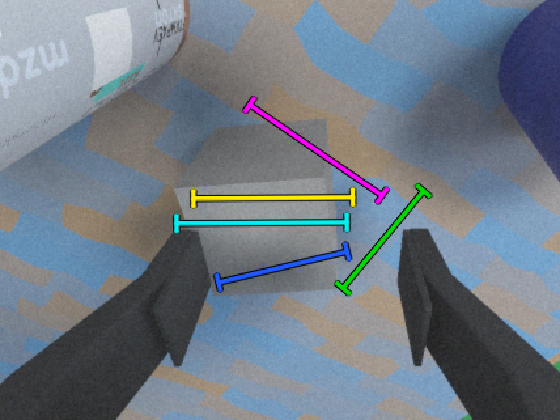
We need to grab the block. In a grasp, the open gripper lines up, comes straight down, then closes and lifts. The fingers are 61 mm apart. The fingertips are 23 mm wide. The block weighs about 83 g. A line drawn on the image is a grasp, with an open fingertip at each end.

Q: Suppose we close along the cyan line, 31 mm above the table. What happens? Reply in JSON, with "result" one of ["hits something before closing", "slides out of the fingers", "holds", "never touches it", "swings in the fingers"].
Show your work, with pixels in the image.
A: Open fingertips: [176, 223] and [346, 222]
Way in: clear.
The fingers overlap it by 11 mm from their tips.
Width at the pads: 45 mm
Once gripped, the pads press on it head-on.
Weight: about 83 g
Center of mass: [272, 203], 1 mm horizontally from the middle of where it's gripped
The pads can hold that.
Answer: {"result": "holds"}
